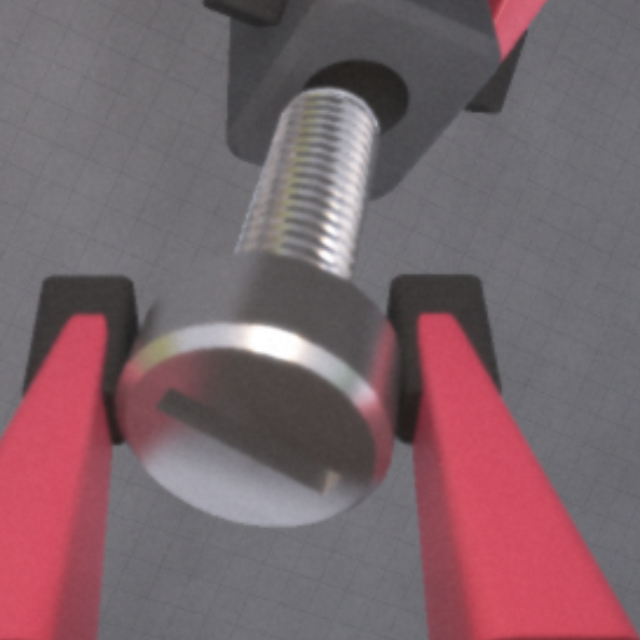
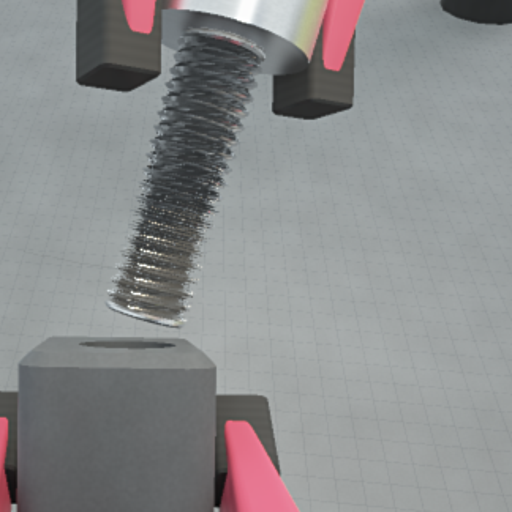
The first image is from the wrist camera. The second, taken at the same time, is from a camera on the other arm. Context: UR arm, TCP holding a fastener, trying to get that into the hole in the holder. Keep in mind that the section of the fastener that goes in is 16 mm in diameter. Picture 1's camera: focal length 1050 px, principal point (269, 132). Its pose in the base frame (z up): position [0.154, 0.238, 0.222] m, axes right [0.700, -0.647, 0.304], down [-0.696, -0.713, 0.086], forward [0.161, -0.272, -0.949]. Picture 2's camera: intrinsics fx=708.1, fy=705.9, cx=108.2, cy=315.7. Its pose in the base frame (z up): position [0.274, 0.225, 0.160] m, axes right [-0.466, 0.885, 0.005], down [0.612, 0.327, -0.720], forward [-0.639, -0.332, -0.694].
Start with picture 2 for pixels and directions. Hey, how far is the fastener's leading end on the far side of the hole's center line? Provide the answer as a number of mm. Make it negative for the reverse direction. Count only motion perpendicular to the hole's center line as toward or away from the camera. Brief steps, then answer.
Picture 2: tip at (144, 316), hole at (127, 344)
Picture 1: tip at (330, 128), hole at (353, 102)
Let g be the gap along the axis, d the offset away from picture 2's camera, and s the offset to the right in picture 2
s ≈ 3.0 mm
In picture 2 it looks 5.3 mm out along the axis: 1.0 g + 0.08 d = 5.3
In picture 1 it looks -4.0 mm across the axis (right is positive): -0.58 d - 0.81 s = -4.0
Solving: g = 5.1 mm, d = 2.7 mm
So: 2.7
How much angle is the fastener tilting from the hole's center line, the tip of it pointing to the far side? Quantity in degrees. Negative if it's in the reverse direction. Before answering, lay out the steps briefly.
If it were straight, the fastener would be seen about 88° from end-on
It's seen about 84° from end-on
Its back end leans 88 - 84 = 4° to the near side, so its tip points to the far side
So: 4
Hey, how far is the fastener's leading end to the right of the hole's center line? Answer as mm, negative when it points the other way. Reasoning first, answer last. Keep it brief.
Tip at (144, 316), hole at (127, 344)
Gap along the axis ≈ 5.1 mm
Pushed straight in, it lands at (143, 343)
Its miss has a component of 16.5 px right
Scale that way ≈ 5.47 px/mm
Offset = 16.5 / 5.47 = 3.0 mm
So: 3.0
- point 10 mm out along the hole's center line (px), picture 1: (358, 146)
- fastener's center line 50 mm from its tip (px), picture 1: (271, 354)
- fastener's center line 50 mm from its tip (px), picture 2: (222, 45)
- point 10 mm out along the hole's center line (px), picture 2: (128, 289)
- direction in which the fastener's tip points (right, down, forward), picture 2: [-0.27, 0.95, 0.12]
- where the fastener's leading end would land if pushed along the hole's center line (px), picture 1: (328, 106)
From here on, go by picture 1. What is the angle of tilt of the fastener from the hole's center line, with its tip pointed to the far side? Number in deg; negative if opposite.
12
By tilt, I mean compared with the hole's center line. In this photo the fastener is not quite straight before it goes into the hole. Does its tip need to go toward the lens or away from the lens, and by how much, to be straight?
Toward the lens, 12°
